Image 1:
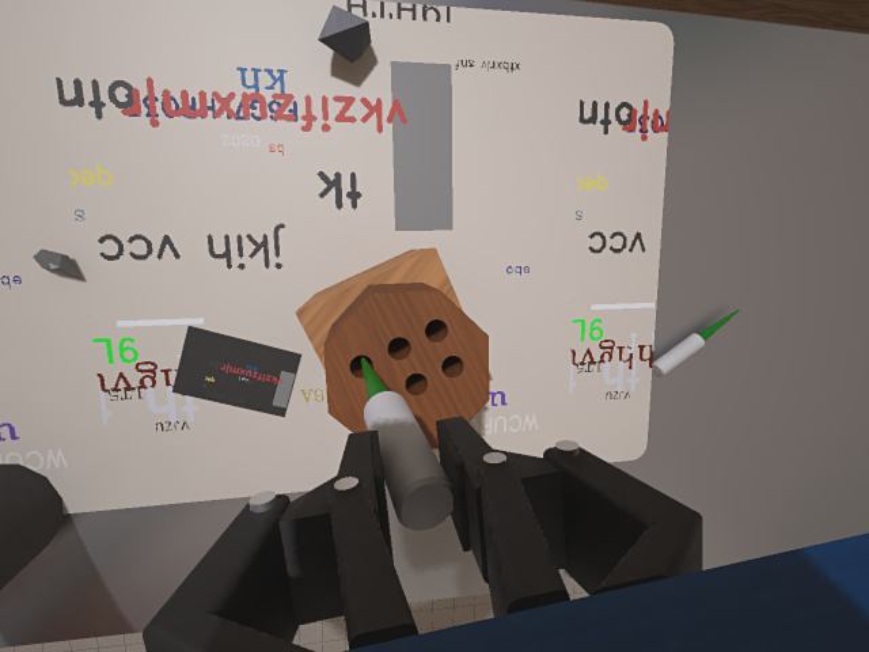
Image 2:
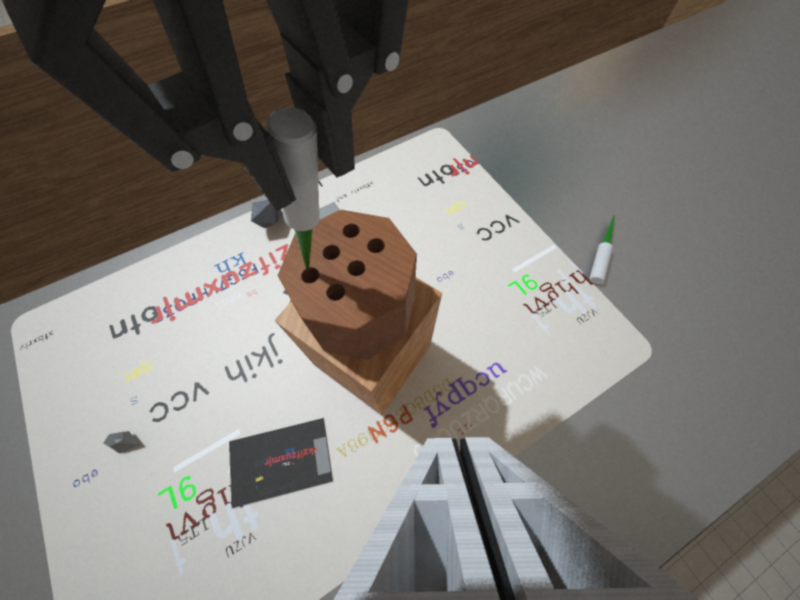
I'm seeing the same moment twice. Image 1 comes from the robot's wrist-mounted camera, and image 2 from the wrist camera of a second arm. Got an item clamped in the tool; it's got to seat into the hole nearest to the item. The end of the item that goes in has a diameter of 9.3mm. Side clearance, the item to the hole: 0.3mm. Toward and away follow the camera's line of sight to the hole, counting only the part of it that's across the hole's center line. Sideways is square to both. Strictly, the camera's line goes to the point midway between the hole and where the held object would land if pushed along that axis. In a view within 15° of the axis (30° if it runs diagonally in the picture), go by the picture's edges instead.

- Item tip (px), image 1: (363, 359)
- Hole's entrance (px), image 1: (361, 366)
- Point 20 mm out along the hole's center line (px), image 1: (361, 379)
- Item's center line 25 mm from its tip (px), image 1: (373, 384)
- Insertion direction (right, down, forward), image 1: [-0.16, -0.16, 0.97]
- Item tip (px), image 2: (307, 267)
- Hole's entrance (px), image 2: (310, 275)
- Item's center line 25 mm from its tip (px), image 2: (304, 243)
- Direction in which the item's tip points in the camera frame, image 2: [-0.18, 0.37, 0.91]
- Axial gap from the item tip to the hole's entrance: 2.3 mm
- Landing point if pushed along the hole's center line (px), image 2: (308, 269)
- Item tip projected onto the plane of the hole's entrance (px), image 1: (363, 358)

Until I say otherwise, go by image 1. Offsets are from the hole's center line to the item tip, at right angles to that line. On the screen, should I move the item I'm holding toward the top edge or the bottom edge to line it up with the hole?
bottom

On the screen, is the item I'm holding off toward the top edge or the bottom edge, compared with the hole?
top

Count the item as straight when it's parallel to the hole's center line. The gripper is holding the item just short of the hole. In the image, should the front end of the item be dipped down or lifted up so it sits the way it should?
down

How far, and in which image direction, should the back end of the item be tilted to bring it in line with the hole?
8° to the left
